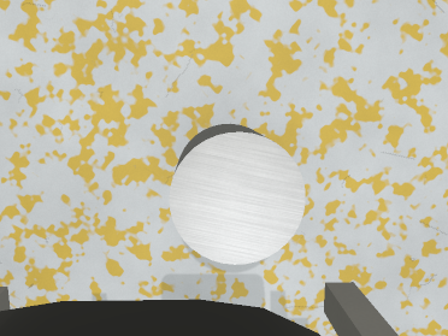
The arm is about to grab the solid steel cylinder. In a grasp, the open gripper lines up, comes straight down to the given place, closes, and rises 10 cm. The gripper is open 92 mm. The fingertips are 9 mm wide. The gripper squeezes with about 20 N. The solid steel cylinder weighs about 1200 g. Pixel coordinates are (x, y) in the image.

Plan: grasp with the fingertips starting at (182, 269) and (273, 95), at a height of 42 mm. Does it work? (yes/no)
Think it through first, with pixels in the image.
Way in: clear.
The fingers overlap it by 16 mm from their tips.
Width at the pads: 57 mm
Once gripped, the pads press on it head-on.
Weight: about 1200 g
Center of mass: (232, 186), 5 mm horizontally from the middle of where it's gripped
The pads can hold that.
Answer: yes
